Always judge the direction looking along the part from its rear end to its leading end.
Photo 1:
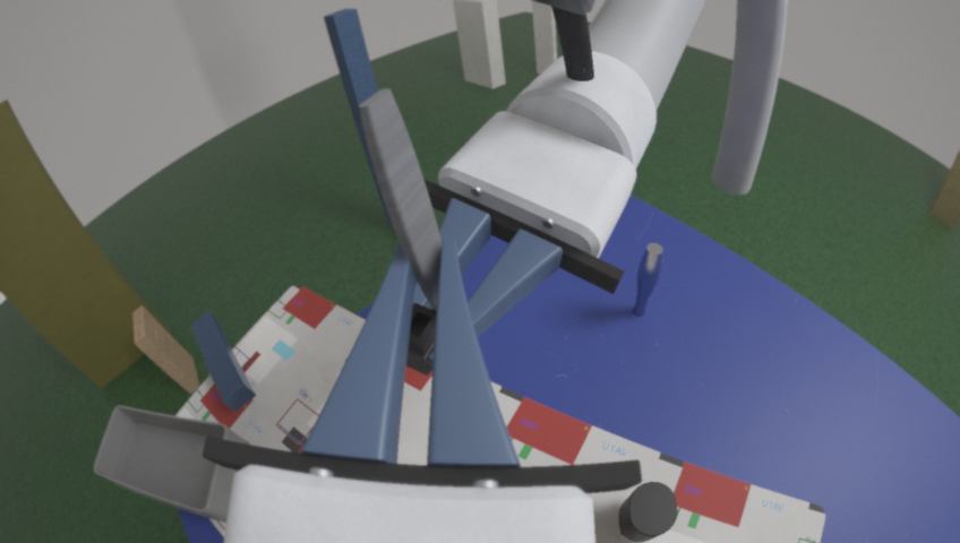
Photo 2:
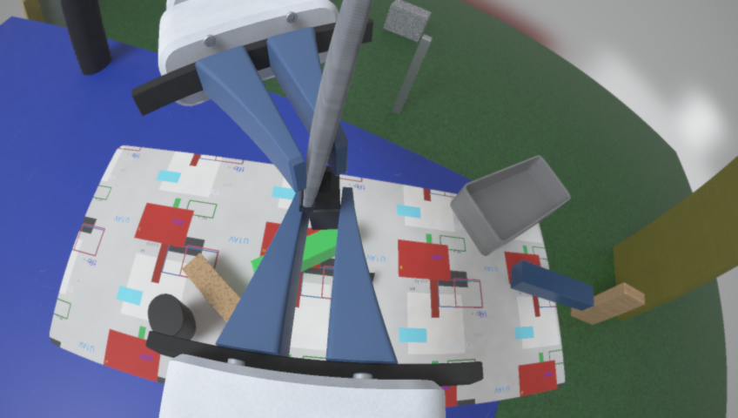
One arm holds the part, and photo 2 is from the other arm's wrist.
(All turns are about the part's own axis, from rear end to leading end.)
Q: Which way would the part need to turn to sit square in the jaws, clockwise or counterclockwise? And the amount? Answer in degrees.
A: 24° counterclockwise
